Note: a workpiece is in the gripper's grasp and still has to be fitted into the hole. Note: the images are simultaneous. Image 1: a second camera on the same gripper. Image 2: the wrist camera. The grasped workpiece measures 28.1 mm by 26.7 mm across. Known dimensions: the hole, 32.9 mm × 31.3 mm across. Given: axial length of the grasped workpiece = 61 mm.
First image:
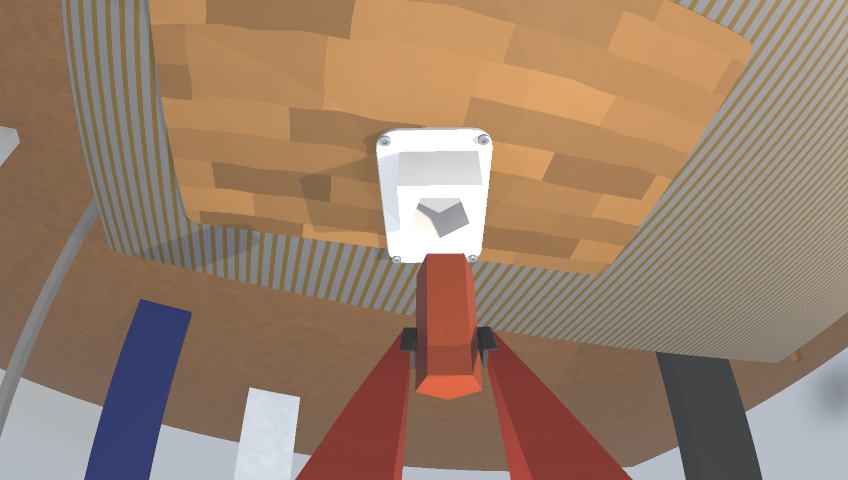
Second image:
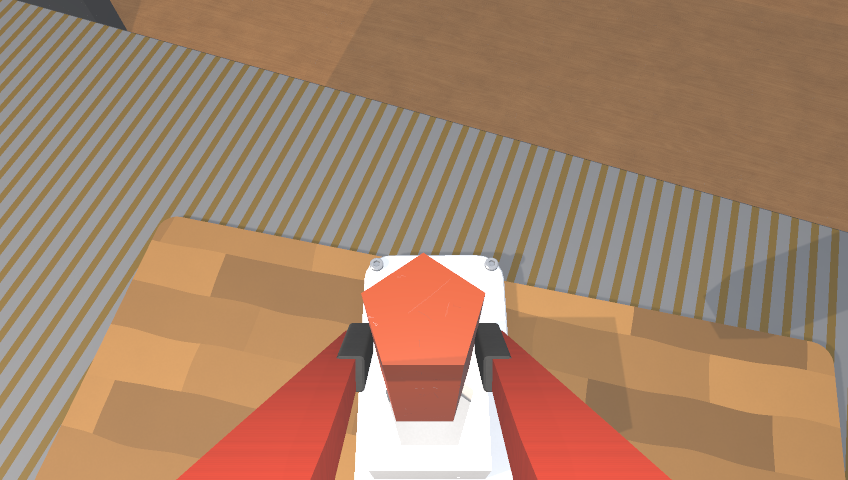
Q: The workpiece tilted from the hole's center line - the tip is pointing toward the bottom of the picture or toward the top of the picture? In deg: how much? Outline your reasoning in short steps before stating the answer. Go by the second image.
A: Tip at (424, 382)
50 mm back along its center line: (423, 328)
If it were straight, that would be at (423, 329)
The difference has a component of 0.2 px toward the top of the picture
At about 4.01 px/mm, that's 0.2 / 4.01 = 0.0 mm
Its back end leans asin(0.0 / 50) = 0° that way
So: 0°
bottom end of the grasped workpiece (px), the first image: (445, 269)
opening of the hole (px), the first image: (439, 216)
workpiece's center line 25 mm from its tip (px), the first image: (446, 313)
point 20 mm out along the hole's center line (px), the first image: (440, 245)
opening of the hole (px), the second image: (429, 405)
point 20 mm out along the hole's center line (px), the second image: (429, 392)
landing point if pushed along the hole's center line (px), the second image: (425, 407)
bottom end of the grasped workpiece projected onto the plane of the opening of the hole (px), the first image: (443, 215)

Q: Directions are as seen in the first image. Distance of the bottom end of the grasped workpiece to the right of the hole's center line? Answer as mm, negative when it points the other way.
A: 1.7
